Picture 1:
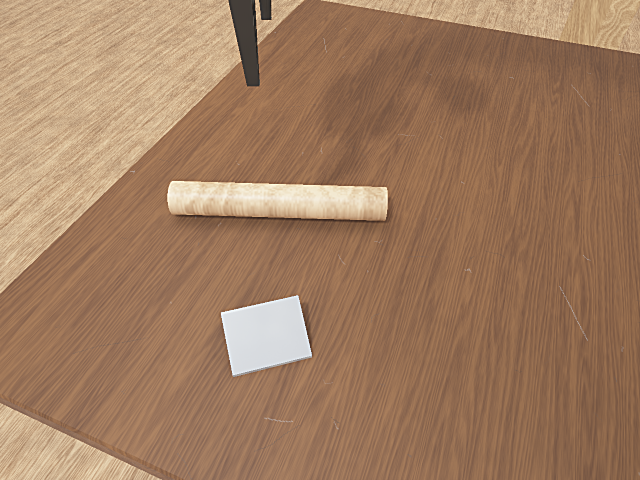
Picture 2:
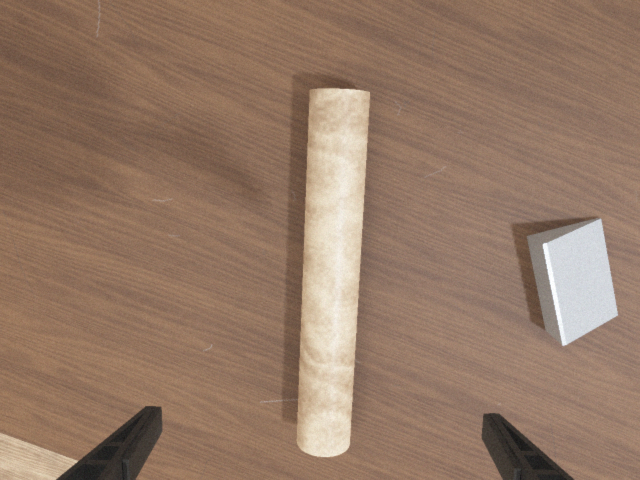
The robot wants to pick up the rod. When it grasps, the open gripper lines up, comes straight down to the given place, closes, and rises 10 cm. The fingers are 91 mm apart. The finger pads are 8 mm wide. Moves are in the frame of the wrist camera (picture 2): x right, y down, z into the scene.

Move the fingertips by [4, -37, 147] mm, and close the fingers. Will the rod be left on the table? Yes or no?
No
